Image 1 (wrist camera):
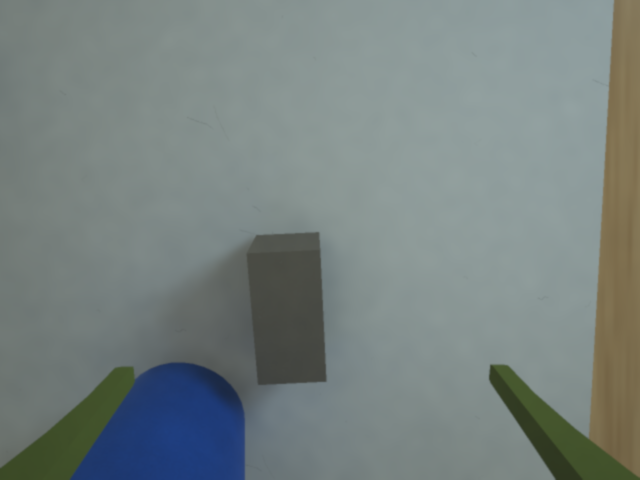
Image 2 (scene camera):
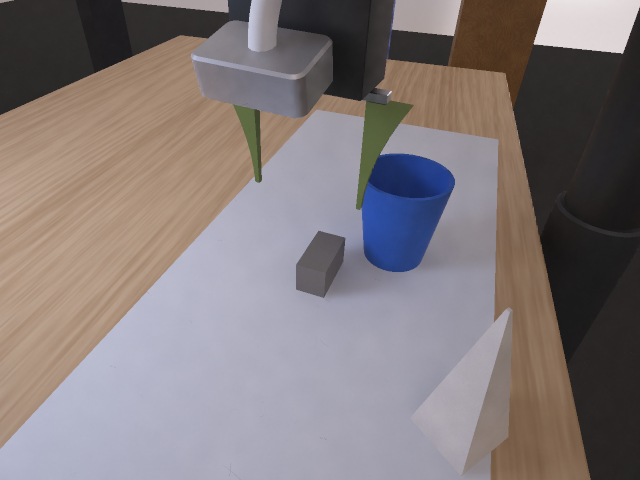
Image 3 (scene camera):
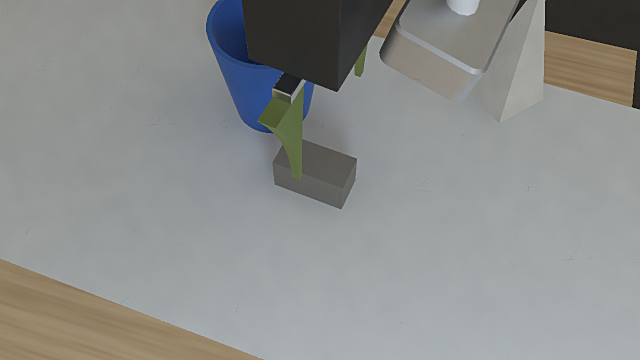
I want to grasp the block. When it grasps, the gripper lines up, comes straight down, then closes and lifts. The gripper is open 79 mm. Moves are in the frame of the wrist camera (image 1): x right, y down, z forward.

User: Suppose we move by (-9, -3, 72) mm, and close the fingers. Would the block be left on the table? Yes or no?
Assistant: No

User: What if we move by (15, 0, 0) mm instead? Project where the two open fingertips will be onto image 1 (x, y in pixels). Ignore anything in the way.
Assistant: (200, 373) and (554, 371)

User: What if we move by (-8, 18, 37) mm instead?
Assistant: (158, 397) and (419, 395)
